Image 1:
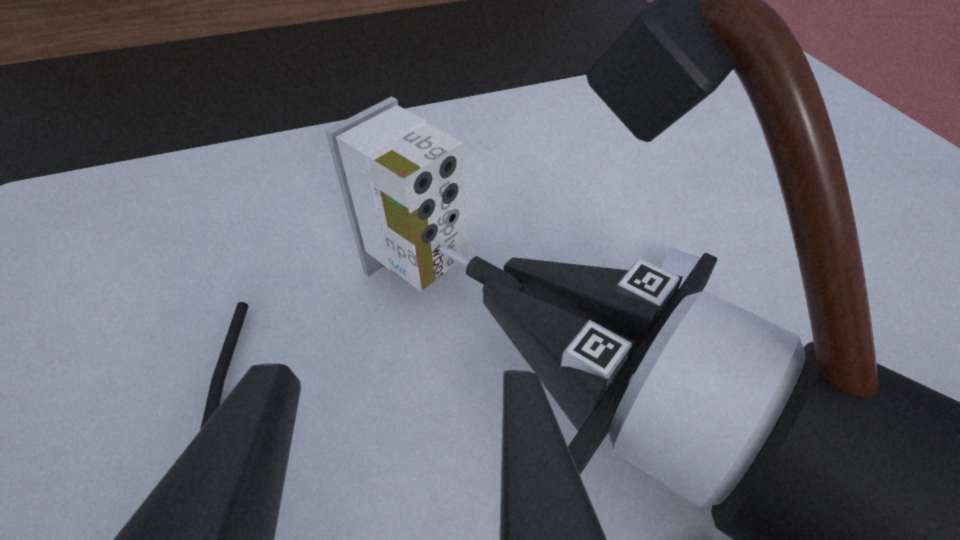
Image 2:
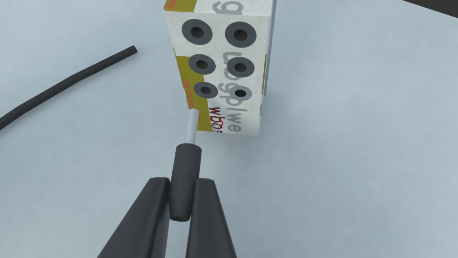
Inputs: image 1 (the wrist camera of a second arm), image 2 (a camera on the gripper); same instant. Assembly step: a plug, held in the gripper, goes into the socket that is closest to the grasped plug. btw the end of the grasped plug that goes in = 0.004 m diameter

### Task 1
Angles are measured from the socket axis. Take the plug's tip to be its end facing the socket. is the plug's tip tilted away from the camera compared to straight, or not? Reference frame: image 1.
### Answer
no
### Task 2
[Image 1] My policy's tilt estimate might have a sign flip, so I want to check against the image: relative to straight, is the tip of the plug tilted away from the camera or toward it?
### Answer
The tip is tilted toward the camera.
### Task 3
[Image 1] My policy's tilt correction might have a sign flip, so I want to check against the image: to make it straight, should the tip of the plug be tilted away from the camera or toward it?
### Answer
The tip should be tilted away from the camera.
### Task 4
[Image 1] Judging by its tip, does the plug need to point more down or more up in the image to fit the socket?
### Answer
up
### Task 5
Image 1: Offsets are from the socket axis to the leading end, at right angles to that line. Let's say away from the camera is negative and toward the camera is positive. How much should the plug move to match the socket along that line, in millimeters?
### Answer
-1.4 mm
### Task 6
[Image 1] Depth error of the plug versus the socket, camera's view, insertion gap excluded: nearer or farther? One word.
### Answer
nearer
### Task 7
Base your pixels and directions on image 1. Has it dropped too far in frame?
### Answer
Yes
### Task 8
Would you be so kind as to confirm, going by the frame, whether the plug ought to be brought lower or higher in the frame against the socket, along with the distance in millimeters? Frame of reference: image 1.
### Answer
Higher, 2.5 mm
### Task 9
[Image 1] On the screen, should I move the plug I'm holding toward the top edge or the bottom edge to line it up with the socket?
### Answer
top
